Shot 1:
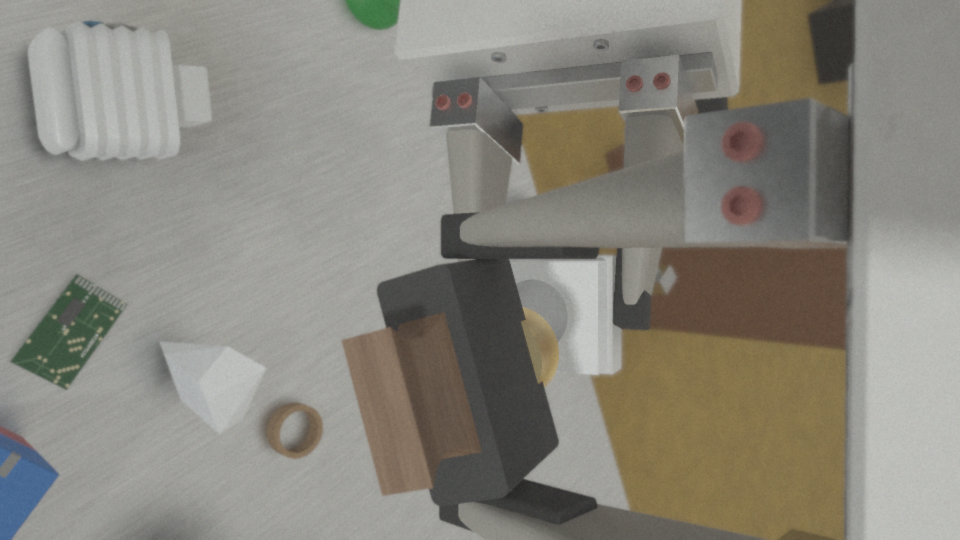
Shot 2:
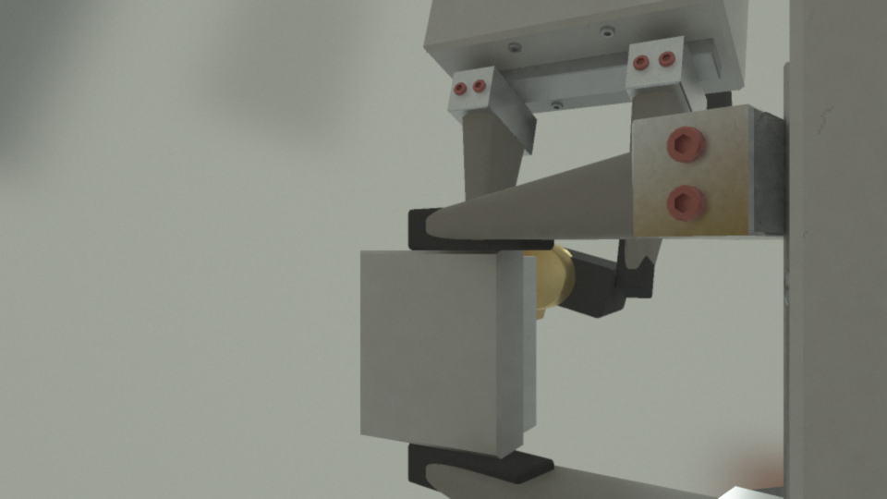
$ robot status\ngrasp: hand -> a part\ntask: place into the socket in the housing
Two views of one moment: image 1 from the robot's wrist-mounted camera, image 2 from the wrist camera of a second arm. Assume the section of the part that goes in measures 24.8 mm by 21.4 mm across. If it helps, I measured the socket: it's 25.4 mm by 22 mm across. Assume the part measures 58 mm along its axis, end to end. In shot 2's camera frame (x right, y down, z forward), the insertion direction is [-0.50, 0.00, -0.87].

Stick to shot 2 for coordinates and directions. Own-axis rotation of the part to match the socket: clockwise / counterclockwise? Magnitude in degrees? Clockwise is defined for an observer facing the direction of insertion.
15° clockwise
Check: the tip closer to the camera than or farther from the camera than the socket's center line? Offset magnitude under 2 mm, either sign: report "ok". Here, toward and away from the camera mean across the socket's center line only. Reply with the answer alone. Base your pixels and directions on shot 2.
ok
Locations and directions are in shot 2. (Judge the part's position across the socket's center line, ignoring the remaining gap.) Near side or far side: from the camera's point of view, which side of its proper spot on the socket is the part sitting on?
Far side
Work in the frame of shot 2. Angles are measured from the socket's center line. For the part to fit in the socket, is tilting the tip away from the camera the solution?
Yes
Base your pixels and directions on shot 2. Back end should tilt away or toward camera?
toward
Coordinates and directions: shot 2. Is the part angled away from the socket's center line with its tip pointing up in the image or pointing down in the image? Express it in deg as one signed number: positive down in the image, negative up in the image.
1
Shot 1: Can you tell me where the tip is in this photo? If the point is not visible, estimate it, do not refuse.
(517, 350)
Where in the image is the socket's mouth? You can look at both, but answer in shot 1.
(532, 315)
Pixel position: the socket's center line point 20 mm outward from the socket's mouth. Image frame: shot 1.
(507, 322)
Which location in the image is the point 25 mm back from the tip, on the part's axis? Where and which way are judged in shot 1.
(472, 371)
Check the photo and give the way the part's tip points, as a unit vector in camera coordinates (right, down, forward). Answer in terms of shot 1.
[0.41, -0.07, 0.91]
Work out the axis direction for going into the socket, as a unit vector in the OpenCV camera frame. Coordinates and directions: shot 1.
[0.41, -0.03, 0.91]
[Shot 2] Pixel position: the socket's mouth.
(475, 336)
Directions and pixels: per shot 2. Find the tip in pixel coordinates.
(533, 276)
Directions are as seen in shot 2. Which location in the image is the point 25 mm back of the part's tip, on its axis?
(557, 273)
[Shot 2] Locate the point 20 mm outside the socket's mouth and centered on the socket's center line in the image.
(508, 328)
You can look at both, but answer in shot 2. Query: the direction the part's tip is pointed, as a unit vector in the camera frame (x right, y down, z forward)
[-0.46, 0.00, -0.89]
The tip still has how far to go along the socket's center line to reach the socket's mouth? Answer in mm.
46.4 mm
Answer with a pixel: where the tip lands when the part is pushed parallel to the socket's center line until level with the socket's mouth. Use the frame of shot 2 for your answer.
(462, 282)
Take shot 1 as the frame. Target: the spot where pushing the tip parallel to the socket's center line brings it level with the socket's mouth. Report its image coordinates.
(575, 329)
